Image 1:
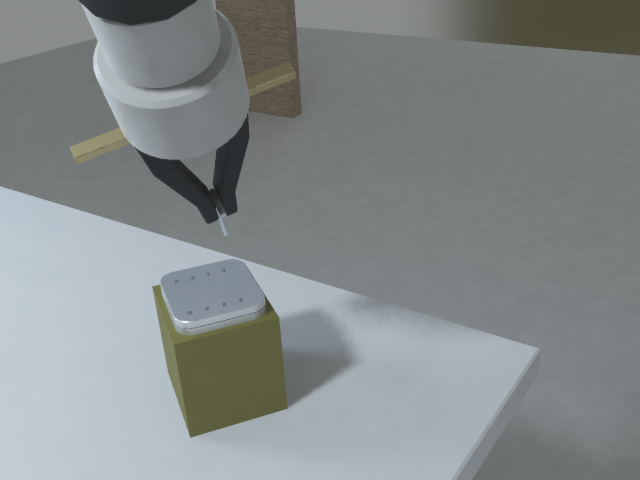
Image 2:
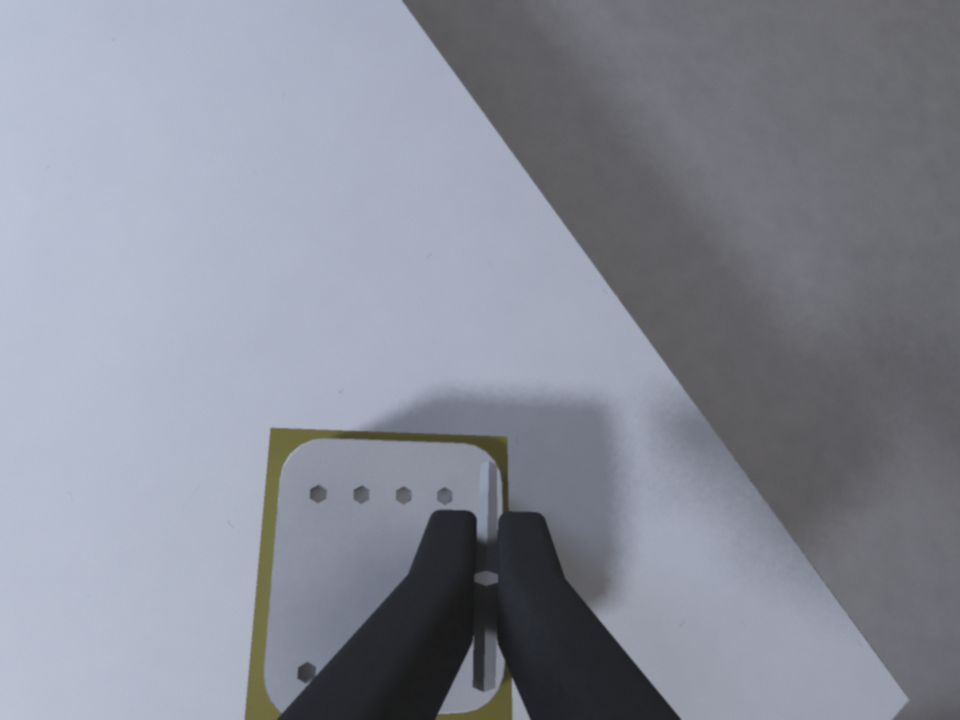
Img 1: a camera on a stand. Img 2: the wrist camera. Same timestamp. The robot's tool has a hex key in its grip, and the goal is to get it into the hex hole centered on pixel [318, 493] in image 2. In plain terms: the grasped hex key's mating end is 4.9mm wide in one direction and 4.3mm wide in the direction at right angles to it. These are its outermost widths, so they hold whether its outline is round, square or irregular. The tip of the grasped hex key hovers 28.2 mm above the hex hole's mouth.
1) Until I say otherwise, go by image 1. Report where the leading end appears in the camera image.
x=226, y=233

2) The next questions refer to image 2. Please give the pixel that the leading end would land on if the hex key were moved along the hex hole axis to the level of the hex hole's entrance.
x=467, y=482

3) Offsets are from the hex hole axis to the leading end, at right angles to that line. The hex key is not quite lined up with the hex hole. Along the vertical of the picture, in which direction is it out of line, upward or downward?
Upward

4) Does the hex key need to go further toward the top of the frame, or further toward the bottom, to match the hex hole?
Further toward the bottom

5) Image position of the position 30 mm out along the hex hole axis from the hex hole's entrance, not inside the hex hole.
x=317, y=480

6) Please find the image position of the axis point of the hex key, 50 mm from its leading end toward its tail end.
x=486, y=572

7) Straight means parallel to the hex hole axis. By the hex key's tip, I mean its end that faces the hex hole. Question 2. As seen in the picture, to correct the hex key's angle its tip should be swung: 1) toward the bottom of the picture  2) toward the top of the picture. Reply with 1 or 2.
1

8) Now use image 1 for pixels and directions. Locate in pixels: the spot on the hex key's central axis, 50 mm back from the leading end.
x=214, y=198

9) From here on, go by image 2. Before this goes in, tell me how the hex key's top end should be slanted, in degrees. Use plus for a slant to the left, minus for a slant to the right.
-12°

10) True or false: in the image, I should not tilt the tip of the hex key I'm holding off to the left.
False

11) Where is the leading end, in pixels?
x=488, y=468

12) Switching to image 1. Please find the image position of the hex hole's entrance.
x=175, y=281

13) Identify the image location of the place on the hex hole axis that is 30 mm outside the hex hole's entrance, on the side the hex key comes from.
x=169, y=246

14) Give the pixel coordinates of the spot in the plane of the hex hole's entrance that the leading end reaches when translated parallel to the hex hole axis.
x=230, y=266

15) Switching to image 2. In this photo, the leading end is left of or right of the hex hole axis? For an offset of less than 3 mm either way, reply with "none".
right

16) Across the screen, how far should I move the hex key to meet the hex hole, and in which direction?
43 mm to the left

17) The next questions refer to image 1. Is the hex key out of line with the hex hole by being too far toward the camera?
No

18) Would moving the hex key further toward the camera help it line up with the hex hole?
Yes

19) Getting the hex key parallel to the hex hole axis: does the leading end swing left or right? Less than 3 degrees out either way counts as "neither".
left

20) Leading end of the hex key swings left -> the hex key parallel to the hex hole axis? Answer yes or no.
yes
